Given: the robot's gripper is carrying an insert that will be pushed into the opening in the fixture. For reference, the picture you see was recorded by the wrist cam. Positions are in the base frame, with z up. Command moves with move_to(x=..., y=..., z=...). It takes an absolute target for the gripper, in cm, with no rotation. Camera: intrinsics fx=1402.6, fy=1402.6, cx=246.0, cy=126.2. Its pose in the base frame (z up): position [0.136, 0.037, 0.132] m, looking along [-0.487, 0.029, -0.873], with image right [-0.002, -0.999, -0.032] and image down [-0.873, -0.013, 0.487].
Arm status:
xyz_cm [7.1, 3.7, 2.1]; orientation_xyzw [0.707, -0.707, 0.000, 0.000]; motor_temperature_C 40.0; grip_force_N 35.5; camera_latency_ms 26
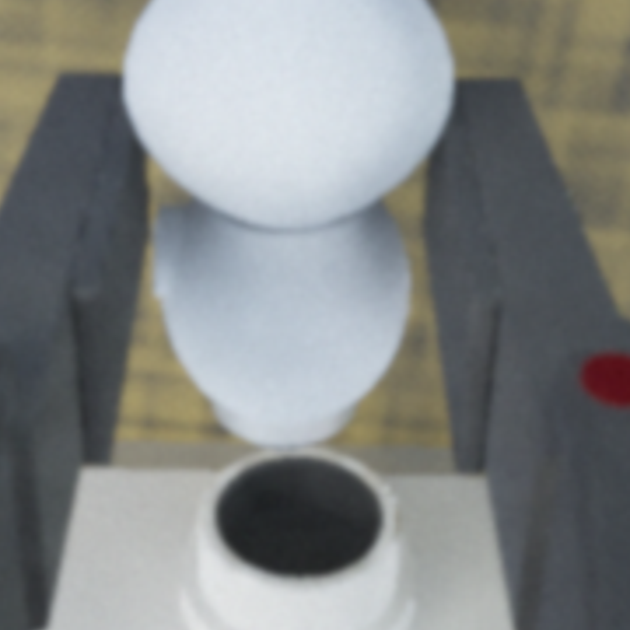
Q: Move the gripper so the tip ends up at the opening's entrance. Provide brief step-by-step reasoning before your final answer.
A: Now at [7.1, 3.7, 2.1]
Move by [-1.2, -0.2, 0.0]
x: 7.1 - 1.2 = 5.9
y: 3.7 - 0.2 = 3.5
z: 2.1 + 0.0 = 2.1
Final answer: move_to(x=5.9, y=3.5, z=2.1)
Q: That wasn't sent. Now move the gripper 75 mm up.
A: move_to(x=7.1, y=3.7, z=9.6)
